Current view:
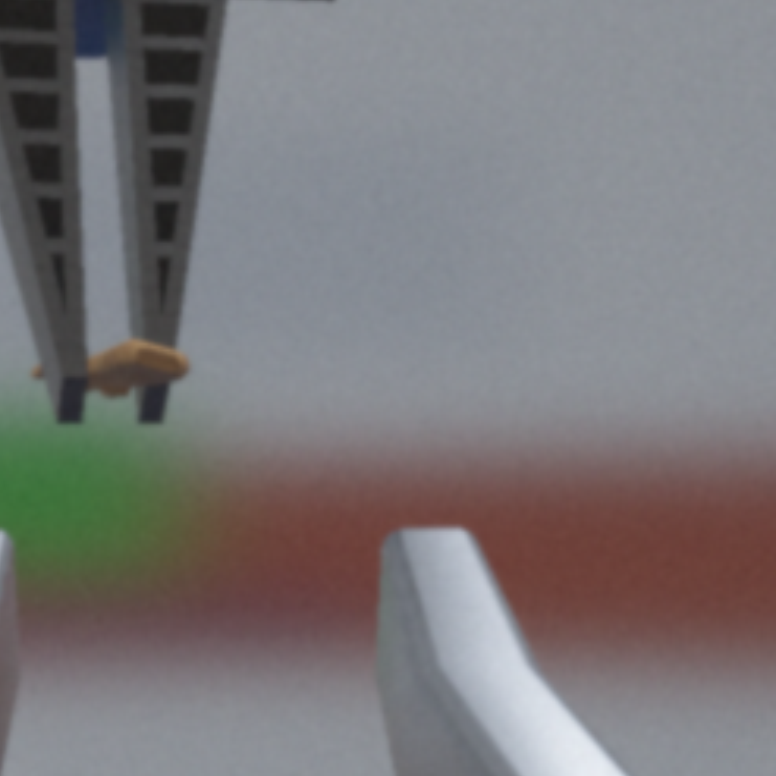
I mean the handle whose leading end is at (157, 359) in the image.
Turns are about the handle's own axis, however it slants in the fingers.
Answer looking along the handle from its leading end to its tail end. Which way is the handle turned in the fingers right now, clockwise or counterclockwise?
Clockwise
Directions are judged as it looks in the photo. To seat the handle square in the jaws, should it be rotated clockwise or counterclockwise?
Counterclockwise
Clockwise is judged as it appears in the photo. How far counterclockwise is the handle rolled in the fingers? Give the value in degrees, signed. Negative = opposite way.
-14.3
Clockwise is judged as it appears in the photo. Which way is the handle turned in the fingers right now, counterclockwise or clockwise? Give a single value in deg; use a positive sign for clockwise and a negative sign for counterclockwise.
14.3
